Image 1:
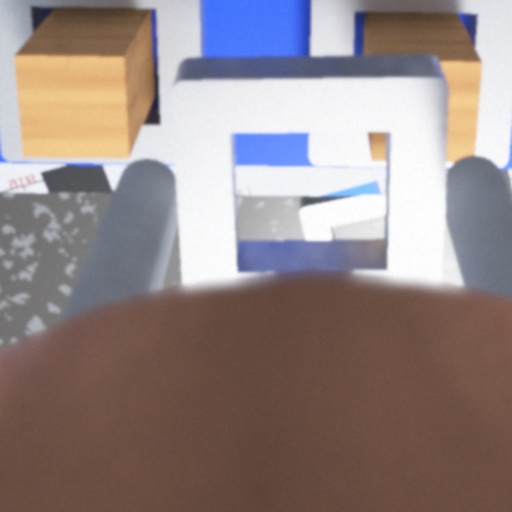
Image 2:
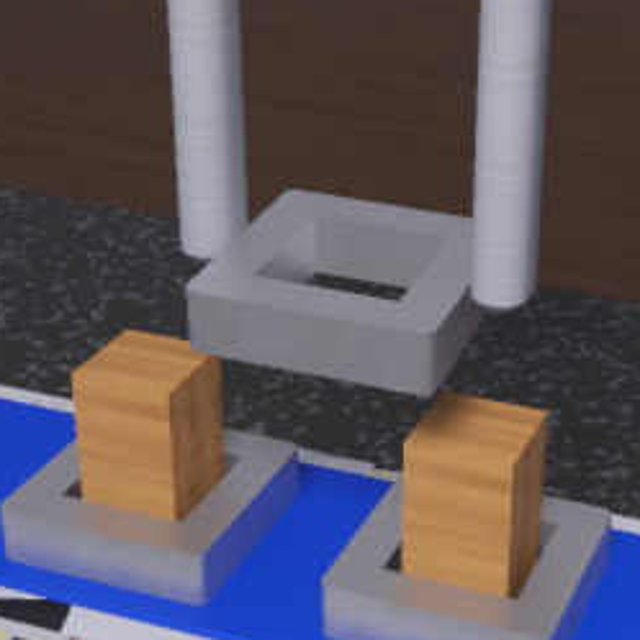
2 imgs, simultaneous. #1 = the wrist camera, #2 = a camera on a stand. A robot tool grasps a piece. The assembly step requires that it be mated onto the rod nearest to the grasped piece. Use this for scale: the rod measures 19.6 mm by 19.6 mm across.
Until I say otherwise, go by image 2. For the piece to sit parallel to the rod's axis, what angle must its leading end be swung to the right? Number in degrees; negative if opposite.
0

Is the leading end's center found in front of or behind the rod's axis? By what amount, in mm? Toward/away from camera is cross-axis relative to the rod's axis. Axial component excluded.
3.5 mm behind

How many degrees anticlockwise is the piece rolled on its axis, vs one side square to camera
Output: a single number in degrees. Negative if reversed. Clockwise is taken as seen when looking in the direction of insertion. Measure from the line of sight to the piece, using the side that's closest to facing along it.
-22

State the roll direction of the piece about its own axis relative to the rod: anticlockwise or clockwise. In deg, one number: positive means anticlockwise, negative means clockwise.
+1

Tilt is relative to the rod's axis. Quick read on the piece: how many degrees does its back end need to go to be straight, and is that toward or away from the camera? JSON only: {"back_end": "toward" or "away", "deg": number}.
{"back_end": "away", "deg": 3}

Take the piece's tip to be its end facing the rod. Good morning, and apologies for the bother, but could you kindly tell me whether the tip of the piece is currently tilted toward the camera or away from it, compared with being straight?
Away
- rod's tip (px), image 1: (425, 112)
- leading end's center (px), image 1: (310, 173)
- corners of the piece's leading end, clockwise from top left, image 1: (177, 56), (440, 53), (431, 279), (191, 284)
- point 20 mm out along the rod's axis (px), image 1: (438, 153)
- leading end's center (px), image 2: (355, 315)
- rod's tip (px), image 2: (477, 426)
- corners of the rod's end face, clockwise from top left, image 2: (443, 391), (547, 411), (513, 465), (403, 442)
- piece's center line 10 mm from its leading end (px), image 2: (354, 262)
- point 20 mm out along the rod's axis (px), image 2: (481, 324)
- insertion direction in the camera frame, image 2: [-0.04, 0.90, 0.44]
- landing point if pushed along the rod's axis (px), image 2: (355, 415)
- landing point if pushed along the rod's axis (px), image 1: (310, 132)
